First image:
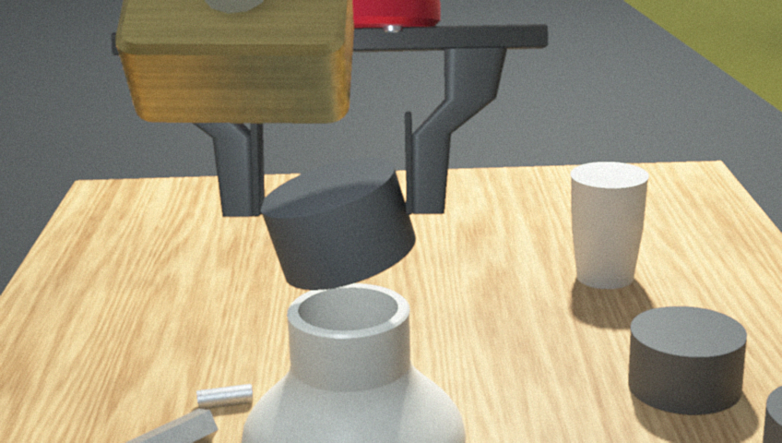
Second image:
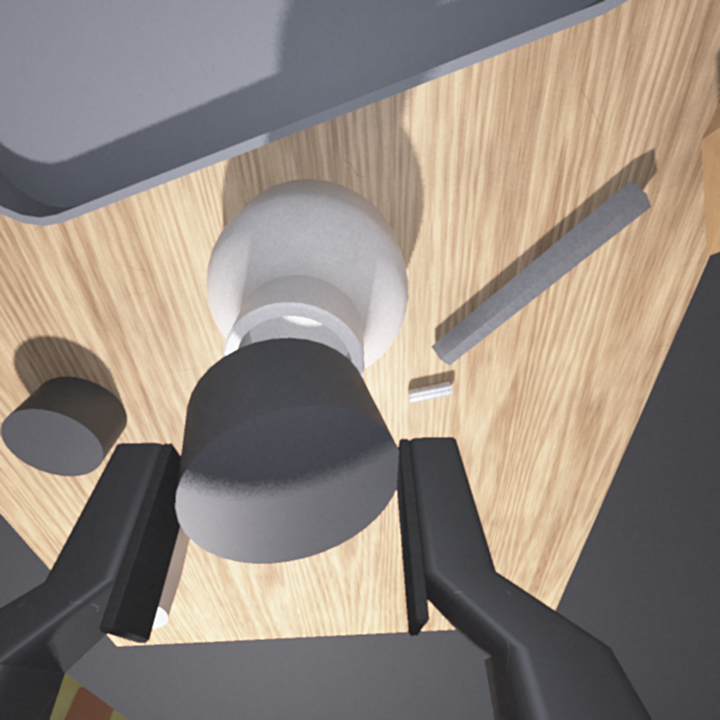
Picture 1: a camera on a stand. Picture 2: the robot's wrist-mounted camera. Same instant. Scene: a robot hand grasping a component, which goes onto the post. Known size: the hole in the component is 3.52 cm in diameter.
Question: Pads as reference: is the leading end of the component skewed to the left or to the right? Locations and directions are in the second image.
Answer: left

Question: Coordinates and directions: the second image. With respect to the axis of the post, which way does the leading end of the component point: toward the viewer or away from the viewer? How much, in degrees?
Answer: away, 5°

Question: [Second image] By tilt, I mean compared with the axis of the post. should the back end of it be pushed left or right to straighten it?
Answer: left

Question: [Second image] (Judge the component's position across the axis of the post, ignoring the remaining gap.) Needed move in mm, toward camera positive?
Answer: 3 mm
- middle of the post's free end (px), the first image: [348, 308]
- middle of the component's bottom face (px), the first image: [350, 257]
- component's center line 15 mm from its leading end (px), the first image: [334, 208]
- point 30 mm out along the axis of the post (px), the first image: [344, 207]
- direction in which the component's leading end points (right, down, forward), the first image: [0.28, 0.89, 0.35]
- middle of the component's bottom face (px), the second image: [282, 414]
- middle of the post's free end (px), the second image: [294, 368]
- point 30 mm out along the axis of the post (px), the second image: [274, 463]
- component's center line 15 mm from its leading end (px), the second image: [292, 466]
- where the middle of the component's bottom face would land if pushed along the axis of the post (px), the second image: [291, 375]
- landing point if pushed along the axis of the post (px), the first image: [352, 304]

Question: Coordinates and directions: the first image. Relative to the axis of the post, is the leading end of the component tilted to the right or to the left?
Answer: right

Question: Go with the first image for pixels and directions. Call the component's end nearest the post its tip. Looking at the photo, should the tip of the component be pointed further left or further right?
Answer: It should be pointed further left.
